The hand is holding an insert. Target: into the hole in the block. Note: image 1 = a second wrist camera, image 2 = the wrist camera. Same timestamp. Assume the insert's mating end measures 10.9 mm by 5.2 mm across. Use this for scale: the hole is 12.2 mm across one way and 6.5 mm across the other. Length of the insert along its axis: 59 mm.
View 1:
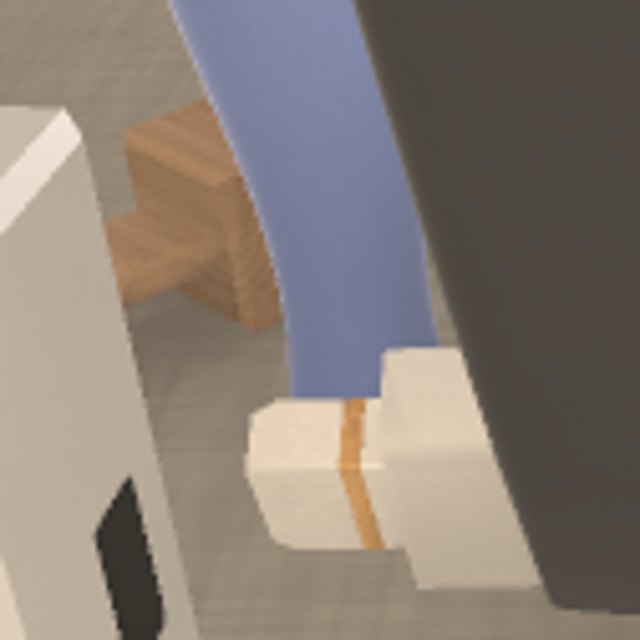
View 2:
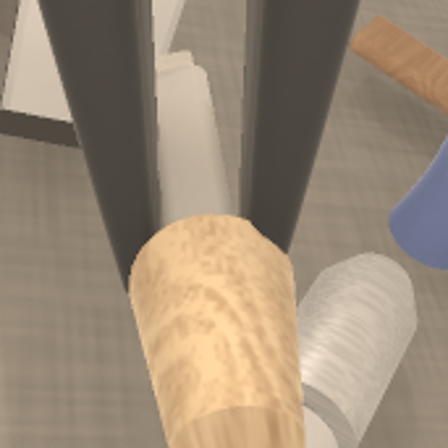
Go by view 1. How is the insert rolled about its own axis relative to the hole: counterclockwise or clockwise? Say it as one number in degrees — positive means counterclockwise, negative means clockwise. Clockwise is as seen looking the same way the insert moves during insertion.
24
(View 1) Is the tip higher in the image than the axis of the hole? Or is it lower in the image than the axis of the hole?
higher
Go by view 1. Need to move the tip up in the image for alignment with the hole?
no
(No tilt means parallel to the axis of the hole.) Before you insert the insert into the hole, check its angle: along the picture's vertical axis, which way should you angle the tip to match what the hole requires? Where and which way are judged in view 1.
Up
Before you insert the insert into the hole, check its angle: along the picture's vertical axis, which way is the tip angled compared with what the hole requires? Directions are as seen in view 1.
Down
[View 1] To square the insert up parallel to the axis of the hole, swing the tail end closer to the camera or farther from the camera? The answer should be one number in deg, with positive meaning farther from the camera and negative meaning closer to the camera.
-6
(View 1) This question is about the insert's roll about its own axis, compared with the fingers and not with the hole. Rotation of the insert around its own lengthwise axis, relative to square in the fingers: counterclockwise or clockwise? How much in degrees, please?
counterclockwise, 7°
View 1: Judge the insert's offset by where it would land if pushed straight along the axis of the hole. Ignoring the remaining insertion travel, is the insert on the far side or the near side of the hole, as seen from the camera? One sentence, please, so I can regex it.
It is on the far side.
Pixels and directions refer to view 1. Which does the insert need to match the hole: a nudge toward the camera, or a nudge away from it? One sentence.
It needs a nudge toward the camera.
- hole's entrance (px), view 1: [132, 579]
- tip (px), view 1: [263, 478]
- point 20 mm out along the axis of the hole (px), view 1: [447, 591]
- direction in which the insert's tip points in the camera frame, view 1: [-1.00, 0.03, -0.01]
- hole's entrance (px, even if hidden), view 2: [113, 43]
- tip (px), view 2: [177, 76]
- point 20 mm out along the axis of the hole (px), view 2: [106, 136]
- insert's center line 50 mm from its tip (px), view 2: [226, 377]
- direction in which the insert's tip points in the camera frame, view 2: [-0.12, -0.77, 0.63]
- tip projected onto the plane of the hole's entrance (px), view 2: [177, 51]
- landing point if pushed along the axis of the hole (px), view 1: [178, 475]
